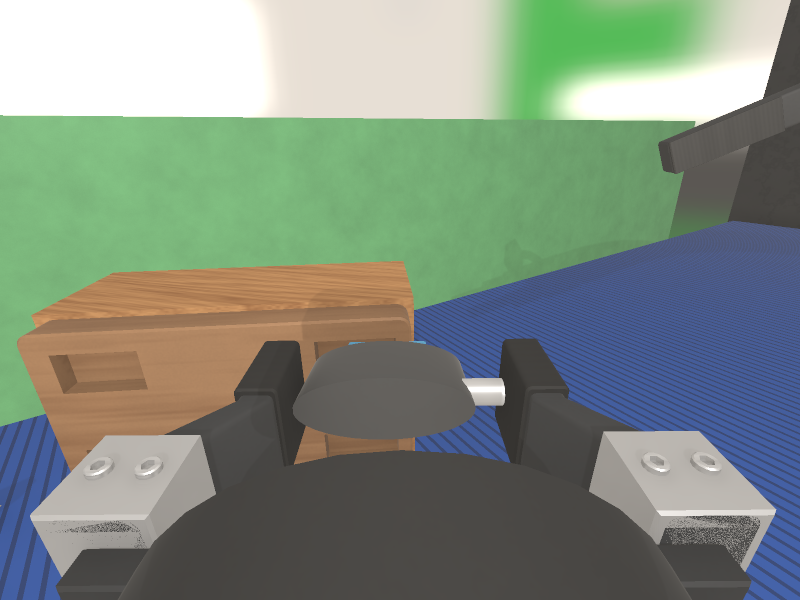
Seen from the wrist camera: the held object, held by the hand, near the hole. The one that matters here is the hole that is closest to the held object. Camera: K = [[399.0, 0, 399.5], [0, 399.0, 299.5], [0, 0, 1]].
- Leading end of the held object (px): (387, 357)
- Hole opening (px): (356, 358)
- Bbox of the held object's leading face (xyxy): [351, 341, 423, 374]
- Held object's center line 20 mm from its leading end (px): (385, 385)
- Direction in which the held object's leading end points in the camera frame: [0.00, -0.25, 0.97]
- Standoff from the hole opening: 5.6 mm
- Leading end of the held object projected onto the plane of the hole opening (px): (387, 349)
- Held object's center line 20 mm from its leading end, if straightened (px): (391, 393)
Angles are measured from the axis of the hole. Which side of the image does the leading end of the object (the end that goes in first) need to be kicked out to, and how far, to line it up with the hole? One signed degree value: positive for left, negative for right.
4°
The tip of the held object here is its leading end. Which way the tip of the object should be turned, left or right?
It should be turned to the left.
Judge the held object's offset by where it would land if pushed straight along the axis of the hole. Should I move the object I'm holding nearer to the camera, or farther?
I should move it farther.
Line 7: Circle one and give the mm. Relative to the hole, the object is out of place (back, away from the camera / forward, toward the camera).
Forward, toward the camera, 3.4 mm
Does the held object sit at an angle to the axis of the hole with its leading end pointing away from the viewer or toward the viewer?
Away
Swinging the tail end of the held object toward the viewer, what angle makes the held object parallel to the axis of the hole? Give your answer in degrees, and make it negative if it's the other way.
-7
